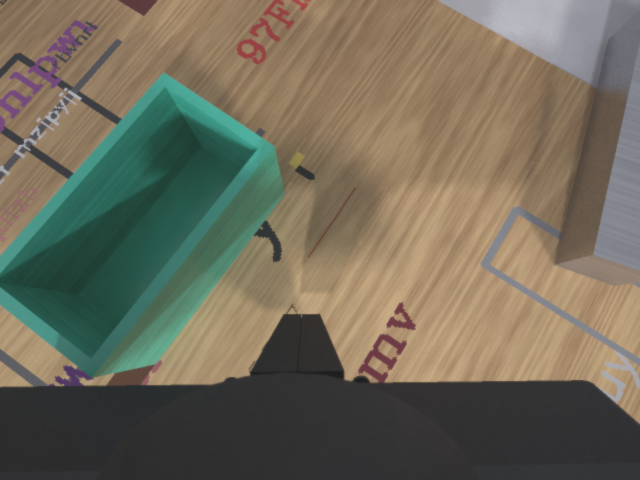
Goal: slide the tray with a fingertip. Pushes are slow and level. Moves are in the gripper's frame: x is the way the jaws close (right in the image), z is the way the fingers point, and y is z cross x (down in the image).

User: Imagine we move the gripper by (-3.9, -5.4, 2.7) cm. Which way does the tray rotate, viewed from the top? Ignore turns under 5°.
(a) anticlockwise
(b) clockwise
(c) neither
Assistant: a
